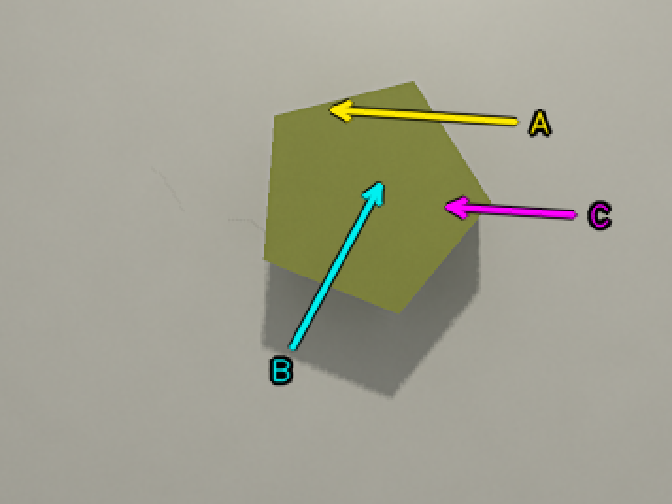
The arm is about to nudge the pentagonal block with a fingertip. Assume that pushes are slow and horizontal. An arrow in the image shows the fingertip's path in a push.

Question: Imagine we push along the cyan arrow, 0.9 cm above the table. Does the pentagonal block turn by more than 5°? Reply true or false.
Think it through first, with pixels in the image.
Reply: The push goes from (292, 347) to (379, 186).
In the image, it goes mostly up.
The center of mass is at (369, 198).
The push's line passes through the center of mass.
Pushing up, through the center of mass, slides it with almost no turn.
Answer: false
